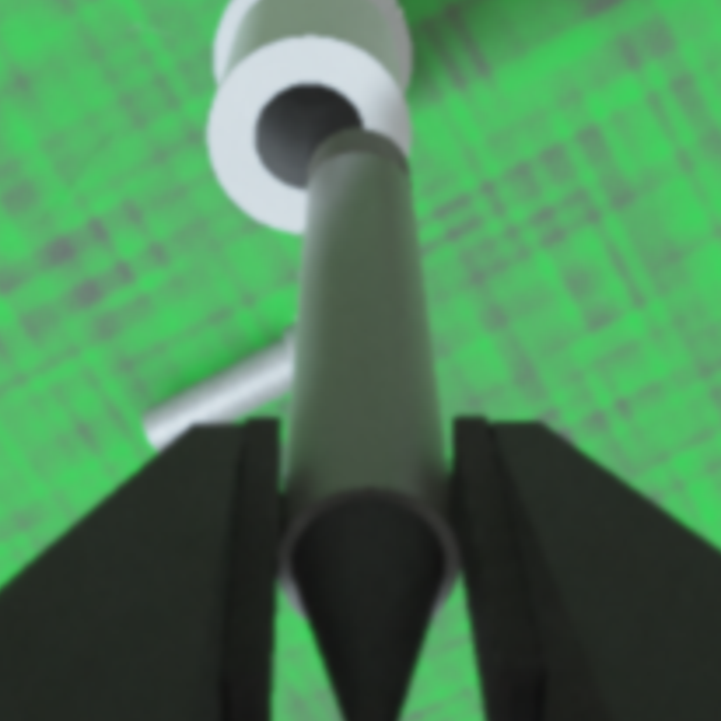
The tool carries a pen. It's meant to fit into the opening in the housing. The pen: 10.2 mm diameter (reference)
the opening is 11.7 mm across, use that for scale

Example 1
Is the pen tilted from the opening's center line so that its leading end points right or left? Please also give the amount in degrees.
1 degree right
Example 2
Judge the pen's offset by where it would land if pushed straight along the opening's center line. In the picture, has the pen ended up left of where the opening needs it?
No
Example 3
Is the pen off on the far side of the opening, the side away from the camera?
Yes
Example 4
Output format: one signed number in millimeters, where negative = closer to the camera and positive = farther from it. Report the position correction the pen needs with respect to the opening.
-2
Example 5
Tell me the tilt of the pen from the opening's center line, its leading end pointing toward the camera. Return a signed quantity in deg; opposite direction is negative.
1
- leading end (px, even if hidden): (359, 175)
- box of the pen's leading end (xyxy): [318, 135, 400, 214]
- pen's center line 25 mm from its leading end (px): (361, 260)
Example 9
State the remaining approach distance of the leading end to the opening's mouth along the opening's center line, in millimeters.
Can't tell exactly from nearly end-on: probably 0 to 18 mm. A look from the side would settle it.
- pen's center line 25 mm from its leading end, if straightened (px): (364, 256)
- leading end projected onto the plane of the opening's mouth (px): (357, 154)
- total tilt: 1 degree
